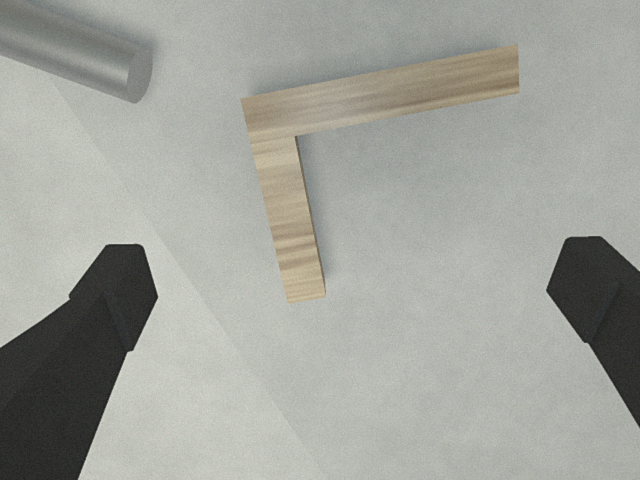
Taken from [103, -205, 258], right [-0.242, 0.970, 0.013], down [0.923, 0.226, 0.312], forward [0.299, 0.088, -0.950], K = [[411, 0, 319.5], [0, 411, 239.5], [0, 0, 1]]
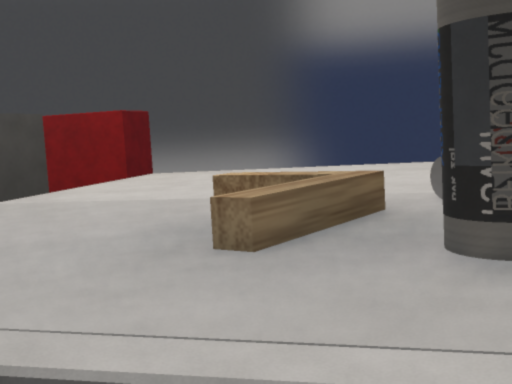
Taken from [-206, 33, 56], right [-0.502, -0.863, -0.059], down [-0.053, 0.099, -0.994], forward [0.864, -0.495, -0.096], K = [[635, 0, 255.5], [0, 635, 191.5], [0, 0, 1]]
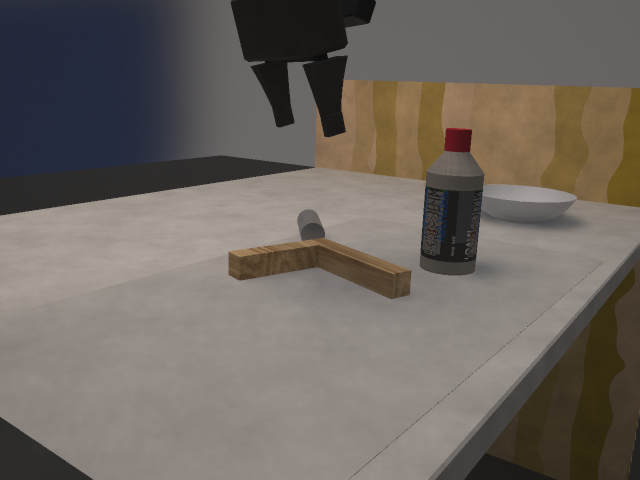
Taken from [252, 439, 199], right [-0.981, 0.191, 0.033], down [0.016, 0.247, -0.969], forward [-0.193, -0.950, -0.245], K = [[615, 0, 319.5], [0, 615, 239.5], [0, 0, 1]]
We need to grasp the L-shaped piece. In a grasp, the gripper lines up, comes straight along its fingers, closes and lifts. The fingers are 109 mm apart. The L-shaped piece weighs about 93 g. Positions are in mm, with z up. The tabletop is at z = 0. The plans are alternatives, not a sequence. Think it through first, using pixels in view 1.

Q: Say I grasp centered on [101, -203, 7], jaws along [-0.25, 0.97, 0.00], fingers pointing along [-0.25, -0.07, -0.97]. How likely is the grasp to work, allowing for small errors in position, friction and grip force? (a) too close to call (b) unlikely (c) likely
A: Open fingertips: [224, 104] and [412, 102]
Their height above the table: 7 mm
Way in: a finger hits the L-shaped piece at [420, 111].
Answer: b

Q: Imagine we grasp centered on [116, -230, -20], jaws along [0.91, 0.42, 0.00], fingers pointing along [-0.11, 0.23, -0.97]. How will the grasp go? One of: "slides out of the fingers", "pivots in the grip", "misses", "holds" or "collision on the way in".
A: Open fingertips: [249, 24] and [288, 197]
Their height above the table: -20 mm
Way in: a finger hits the L-shaped piece at [271, 232].
Answer: collision on the way in
